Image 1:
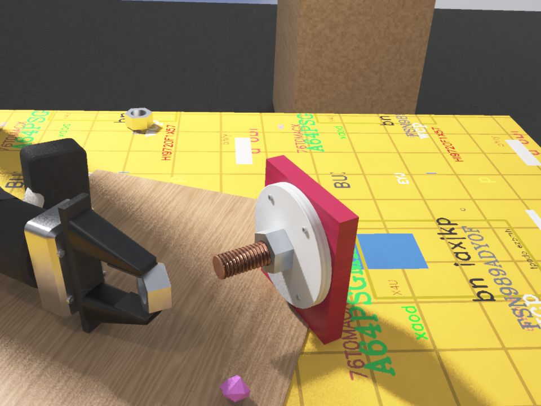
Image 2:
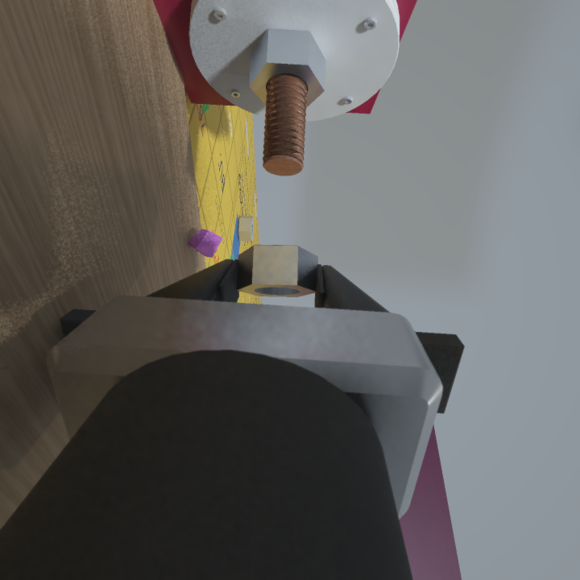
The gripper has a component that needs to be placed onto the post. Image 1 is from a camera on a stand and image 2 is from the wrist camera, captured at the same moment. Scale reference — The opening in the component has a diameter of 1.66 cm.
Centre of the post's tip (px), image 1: (217, 267)
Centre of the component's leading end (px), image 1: (164, 284)
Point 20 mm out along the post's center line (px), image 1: (187, 277)
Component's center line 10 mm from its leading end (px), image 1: (148, 288)
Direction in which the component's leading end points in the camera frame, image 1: [0.89, -0.19, 0.41]
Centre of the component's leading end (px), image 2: (278, 255)
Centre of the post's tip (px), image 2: (282, 167)
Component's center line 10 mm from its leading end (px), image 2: (277, 281)
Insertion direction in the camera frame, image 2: [0.05, -0.99, 0.11]
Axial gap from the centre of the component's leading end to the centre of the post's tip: 33.9 mm
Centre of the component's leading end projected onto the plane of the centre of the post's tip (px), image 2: (282, 167)
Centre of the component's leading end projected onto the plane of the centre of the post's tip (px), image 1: (217, 267)
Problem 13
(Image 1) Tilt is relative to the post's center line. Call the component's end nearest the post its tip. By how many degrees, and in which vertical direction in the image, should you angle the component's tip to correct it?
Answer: 3° up
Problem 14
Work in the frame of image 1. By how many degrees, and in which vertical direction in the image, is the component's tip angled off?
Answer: 3° down
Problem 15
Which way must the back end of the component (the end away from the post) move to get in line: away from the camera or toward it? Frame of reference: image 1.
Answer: Toward it
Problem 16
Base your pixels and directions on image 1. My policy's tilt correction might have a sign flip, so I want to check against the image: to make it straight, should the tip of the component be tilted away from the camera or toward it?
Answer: The tip should be tilted away from the camera.
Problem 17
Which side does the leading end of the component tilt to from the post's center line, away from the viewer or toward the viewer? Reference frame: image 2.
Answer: Away
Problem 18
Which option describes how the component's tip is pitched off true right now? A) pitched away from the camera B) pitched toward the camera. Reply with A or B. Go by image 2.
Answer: A
